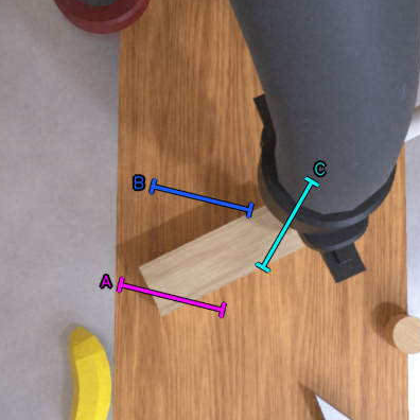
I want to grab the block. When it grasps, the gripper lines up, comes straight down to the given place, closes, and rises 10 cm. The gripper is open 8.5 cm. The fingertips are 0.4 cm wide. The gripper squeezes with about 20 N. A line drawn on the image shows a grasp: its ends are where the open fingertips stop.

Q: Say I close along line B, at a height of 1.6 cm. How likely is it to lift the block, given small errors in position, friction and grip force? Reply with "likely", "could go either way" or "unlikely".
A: unlikely
